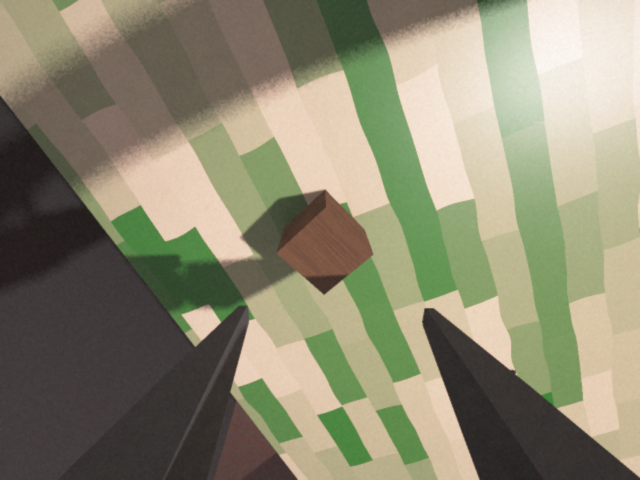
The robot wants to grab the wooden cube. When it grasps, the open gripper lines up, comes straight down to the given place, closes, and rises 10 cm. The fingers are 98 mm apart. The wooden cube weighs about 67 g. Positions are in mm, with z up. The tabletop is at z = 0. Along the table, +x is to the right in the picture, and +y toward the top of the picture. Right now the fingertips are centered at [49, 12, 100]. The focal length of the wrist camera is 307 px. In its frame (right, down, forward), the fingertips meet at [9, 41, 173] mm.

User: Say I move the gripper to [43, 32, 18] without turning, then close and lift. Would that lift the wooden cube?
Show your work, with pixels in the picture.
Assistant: Open fingertips: [261, 226] and [387, 228]
Their height above the table: 18 mm
Way in: clear.
The fingers overlap it by 31 mm from their tips.
Width at the pads: 67 mm
Once gripped, the pads press on it head-on.
Weight: about 67 g
Center of mass: [324, 240], 8 mm horizontally from the middle of where it's gripped
The pads can hold that.
Answer: Yes.

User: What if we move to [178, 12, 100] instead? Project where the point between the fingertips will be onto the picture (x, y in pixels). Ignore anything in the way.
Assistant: [567, 314]

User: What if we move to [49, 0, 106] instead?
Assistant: [336, 337]

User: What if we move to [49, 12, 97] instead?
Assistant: [335, 310]

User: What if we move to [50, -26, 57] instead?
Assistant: [334, 319]
